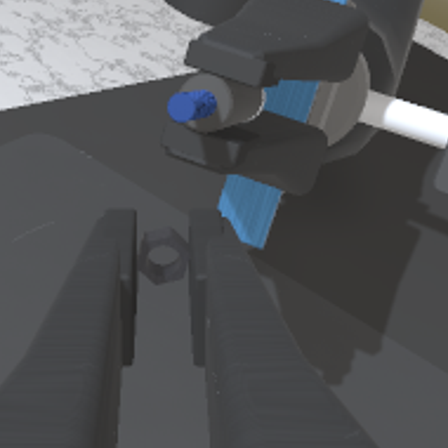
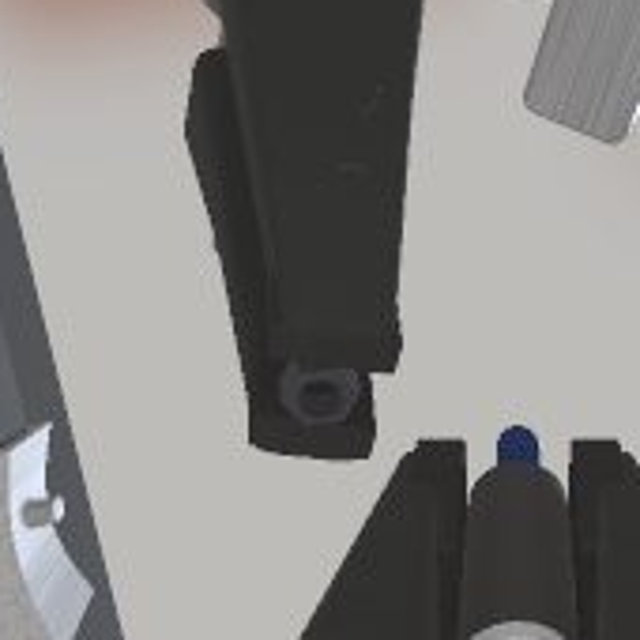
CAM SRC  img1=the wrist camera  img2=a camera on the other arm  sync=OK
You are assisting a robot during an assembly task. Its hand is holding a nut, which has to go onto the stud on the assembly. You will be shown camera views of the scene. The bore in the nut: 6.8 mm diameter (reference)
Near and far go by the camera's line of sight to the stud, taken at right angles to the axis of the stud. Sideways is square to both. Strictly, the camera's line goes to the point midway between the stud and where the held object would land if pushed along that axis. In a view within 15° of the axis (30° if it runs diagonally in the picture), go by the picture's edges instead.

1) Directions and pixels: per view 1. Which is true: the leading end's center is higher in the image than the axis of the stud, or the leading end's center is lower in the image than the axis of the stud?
lower

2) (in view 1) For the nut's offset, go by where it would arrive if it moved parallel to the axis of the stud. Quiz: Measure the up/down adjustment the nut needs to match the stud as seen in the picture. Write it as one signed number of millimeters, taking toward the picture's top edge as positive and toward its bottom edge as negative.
+24.0 mm

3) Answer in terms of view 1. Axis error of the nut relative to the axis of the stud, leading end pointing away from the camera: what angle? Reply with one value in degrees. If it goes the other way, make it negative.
9

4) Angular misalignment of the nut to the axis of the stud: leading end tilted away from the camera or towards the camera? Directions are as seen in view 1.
away

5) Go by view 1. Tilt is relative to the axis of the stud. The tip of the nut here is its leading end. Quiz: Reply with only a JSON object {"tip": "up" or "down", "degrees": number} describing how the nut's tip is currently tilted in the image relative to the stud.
{"tip": "up", "degrees": 19}

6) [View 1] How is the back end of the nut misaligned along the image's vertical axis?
Tilted down

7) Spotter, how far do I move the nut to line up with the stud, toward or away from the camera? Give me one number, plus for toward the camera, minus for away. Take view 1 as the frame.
+15.1 mm
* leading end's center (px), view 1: x=163, y=249
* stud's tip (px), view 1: x=181, y=107
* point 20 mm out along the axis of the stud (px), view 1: x=151, y=112
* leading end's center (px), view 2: x=320, y=399
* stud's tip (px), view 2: x=517, y=444
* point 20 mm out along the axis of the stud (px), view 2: x=517, y=392
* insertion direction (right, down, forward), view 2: [0.00, 0.40, -0.92]
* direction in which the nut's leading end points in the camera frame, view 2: [0.14, 0.68, -0.72]
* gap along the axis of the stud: 2.8 mm
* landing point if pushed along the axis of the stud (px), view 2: x=317, y=407
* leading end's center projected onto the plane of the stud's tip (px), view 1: x=167, y=247

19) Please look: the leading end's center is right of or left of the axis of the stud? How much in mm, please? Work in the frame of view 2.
left, 28.4 mm

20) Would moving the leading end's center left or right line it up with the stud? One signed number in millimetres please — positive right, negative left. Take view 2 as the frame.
28.4
